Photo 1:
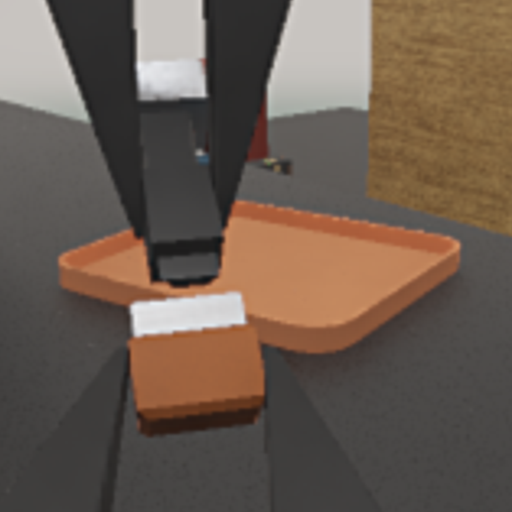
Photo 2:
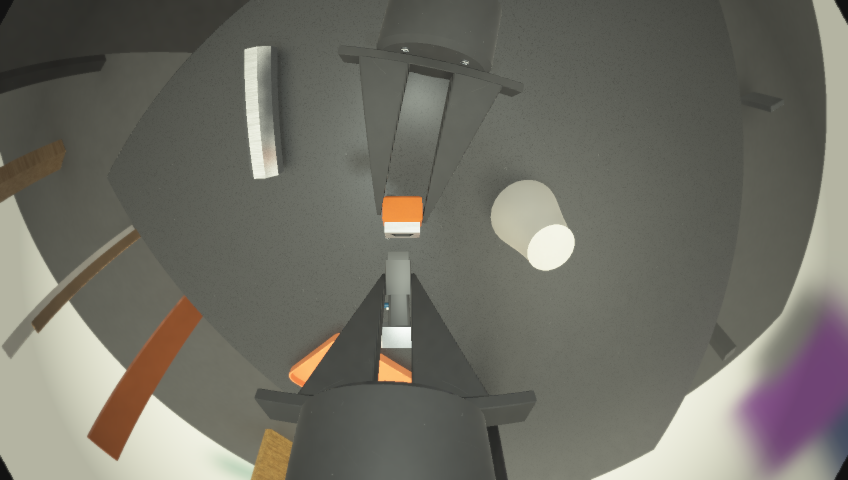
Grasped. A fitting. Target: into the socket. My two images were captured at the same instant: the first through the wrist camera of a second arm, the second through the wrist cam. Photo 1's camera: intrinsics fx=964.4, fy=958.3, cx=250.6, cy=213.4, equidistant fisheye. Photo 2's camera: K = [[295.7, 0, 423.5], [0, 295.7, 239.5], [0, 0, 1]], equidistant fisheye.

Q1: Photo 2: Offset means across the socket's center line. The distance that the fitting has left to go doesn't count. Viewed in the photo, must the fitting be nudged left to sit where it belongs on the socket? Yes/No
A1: No

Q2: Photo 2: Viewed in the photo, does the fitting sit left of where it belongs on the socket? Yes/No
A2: Yes

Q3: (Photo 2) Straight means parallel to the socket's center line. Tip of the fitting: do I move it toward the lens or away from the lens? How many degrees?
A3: Away from the lens, 9°

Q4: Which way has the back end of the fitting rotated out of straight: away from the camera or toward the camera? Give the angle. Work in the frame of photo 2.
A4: Away from the camera, 9°

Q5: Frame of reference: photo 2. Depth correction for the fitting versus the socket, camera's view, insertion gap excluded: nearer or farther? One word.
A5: nearer

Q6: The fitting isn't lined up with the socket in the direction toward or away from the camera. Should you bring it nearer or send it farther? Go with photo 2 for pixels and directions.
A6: Nearer
